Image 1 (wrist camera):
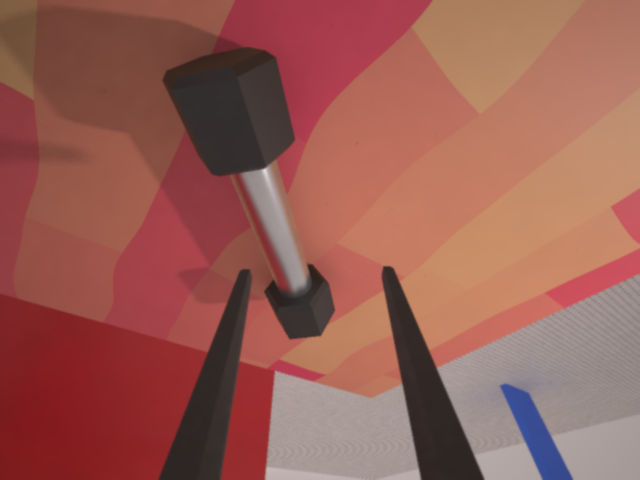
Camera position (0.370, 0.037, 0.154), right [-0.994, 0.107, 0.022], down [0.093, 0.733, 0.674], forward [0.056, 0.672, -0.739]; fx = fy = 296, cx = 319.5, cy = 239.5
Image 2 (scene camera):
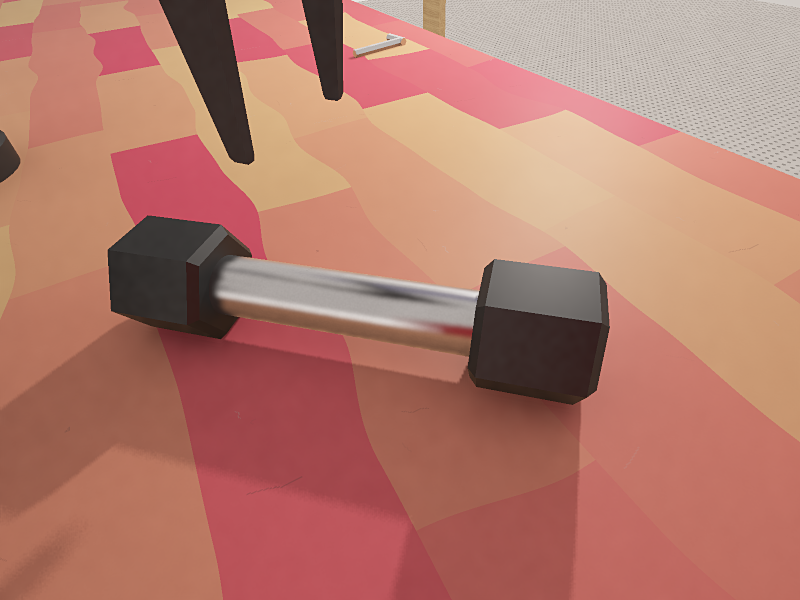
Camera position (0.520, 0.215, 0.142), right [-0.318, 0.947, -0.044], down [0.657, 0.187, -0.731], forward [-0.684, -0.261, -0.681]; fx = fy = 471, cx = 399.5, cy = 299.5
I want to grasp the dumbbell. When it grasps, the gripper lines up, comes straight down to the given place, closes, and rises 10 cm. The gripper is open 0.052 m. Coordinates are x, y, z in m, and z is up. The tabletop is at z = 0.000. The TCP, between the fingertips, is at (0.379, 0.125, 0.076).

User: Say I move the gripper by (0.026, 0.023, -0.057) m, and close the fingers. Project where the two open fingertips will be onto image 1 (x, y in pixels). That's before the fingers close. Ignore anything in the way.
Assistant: (232, 230) and (319, 228)

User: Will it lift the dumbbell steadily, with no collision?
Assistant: Yes.

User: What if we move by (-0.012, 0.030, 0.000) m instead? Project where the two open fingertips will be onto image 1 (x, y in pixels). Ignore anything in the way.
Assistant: (293, 313) and (405, 311)

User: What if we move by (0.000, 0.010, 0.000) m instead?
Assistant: (257, 289) and (381, 286)

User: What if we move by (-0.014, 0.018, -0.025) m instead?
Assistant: (295, 256) and (399, 254)

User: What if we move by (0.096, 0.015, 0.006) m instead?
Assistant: (39, 325) and (160, 322)

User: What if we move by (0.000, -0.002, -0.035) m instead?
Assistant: (261, 214) and (369, 212)

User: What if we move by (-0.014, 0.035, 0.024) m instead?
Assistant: (297, 369) and (422, 366)

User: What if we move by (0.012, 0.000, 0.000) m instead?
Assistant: (222, 276) and (353, 273)
